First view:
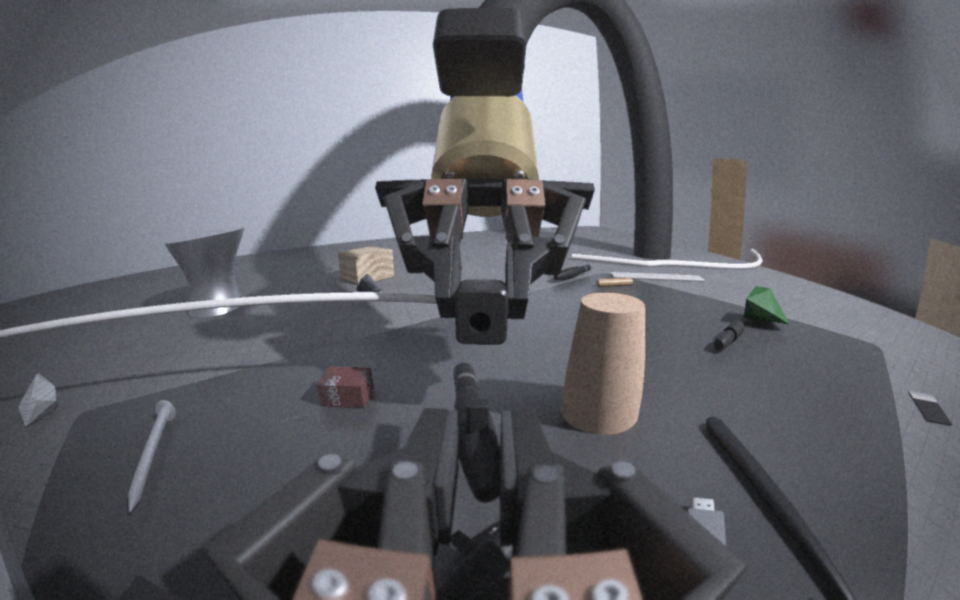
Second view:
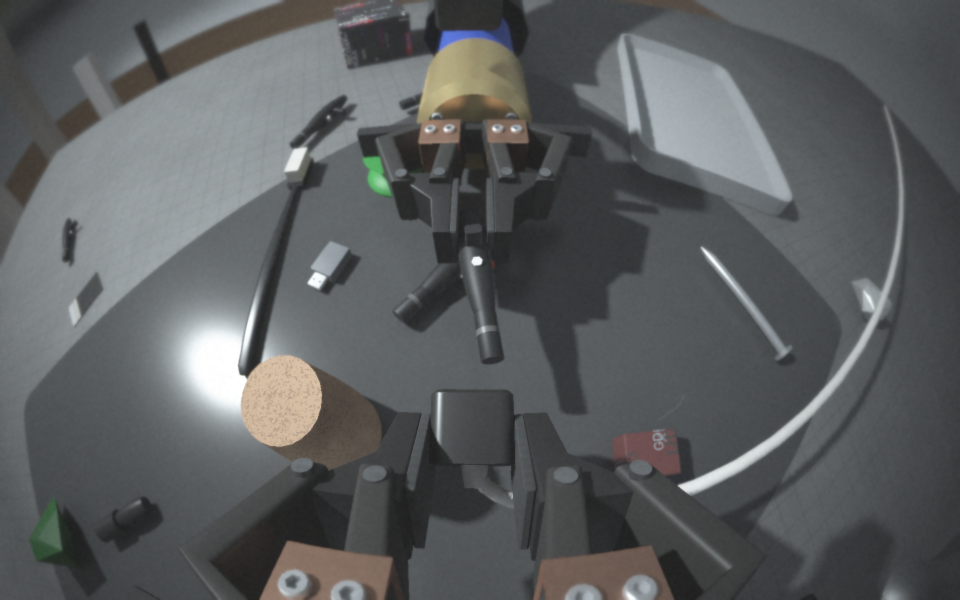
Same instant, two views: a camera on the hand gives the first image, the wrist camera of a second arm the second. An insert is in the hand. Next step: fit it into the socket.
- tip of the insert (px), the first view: (463, 371)
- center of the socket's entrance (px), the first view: (479, 322)
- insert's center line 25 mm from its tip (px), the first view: (470, 408)
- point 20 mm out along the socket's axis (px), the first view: (478, 342)
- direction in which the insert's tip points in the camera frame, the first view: [-0.12, -0.28, 0.95]
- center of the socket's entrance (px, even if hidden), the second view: (474, 399)
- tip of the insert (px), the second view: (492, 360)
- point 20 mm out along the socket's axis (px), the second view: (475, 331)
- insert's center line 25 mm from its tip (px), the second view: (481, 292)
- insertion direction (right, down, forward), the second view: [0.00, 0.89, -0.45]
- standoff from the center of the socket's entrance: 15.4 mm
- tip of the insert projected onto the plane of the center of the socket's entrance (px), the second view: (493, 408)
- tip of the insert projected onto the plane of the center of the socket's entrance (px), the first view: (465, 354)
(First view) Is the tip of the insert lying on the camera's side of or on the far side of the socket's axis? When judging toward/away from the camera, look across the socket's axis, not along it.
far side
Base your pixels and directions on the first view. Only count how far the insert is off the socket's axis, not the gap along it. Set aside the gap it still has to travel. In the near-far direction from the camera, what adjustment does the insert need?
Move it nearer the camera.
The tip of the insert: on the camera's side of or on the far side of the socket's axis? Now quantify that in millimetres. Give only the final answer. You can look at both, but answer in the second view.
13.4 mm to the far side
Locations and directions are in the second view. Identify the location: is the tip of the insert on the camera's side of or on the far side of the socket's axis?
far side
